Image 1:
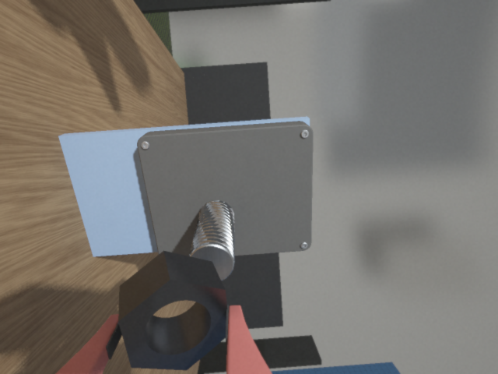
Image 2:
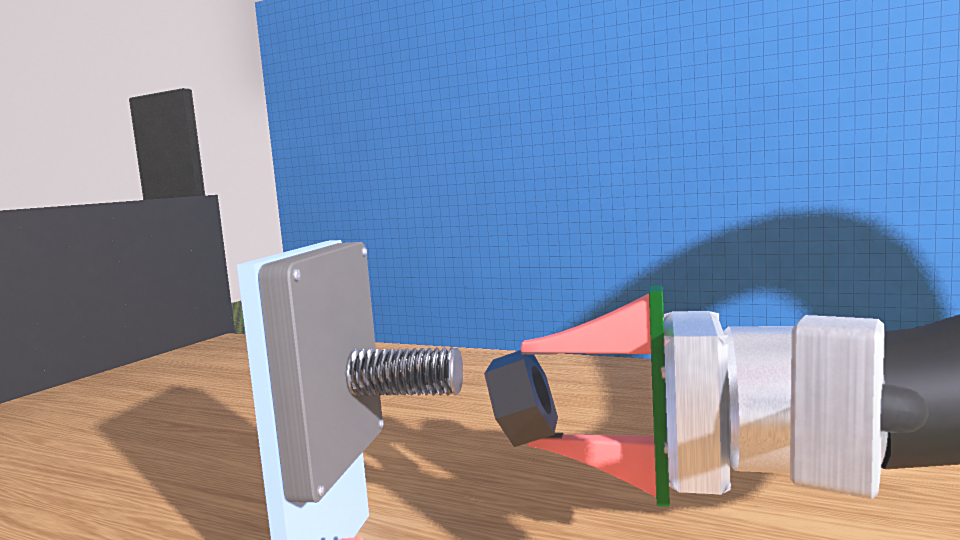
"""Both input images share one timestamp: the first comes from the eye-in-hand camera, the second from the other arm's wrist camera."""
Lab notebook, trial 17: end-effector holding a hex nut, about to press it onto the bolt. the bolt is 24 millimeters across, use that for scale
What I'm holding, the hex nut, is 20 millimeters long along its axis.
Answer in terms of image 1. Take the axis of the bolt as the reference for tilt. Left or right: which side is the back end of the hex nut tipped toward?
Right

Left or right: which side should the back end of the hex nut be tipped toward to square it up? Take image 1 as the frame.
Left

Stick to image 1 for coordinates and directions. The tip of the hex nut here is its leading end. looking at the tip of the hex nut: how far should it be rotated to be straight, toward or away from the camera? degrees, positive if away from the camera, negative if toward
-5°

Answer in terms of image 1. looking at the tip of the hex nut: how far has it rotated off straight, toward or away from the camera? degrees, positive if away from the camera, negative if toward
+5°
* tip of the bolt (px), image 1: (211, 264)
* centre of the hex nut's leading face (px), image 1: (171, 293)
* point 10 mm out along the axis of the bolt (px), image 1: (209, 277)
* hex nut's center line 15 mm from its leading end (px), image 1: (176, 318)
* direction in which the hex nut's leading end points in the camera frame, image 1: [-0.34, -0.32, 0.88]
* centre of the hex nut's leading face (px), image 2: (502, 402)
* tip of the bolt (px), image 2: (458, 371)
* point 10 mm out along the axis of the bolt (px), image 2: (477, 370)
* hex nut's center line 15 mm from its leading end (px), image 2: (531, 392)
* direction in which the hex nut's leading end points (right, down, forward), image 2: [-0.91, 0.35, 0.24]
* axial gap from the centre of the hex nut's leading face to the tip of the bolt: 21.6 mm
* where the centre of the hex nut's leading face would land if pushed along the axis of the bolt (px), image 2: (459, 402)
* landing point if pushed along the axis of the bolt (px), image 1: (180, 263)

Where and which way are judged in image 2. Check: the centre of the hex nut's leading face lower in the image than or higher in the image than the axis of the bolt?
lower

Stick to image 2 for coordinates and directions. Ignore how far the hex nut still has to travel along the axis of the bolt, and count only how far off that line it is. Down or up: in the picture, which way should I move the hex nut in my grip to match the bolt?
up

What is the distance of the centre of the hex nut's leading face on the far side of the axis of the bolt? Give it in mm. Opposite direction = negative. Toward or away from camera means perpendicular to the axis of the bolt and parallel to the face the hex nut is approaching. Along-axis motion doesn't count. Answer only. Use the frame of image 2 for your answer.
3.1

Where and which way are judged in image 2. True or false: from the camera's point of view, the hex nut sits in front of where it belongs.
False
